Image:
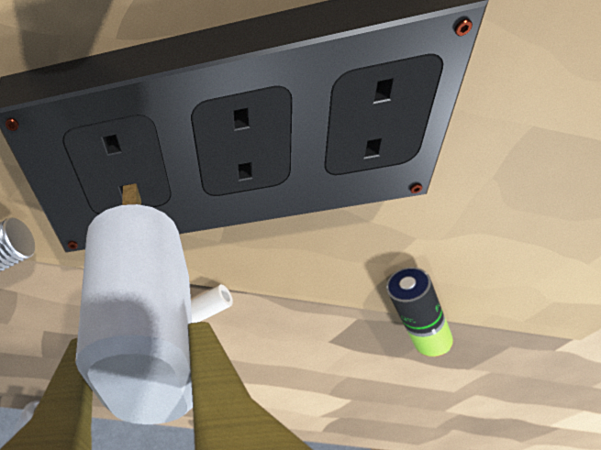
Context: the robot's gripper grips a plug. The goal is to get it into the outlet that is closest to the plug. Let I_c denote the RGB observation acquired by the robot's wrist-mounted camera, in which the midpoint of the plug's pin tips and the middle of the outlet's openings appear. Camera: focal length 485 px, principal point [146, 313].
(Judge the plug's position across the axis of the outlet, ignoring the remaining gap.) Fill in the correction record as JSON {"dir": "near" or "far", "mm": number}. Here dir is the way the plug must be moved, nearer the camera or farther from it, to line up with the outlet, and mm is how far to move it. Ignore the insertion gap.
{"dir": "far", "mm": 8.1}

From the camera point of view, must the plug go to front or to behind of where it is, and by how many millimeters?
To behind, 8.1 mm

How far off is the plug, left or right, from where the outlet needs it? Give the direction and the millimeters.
7.3 mm right

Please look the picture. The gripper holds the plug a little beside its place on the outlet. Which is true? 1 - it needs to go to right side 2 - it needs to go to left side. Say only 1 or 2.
2
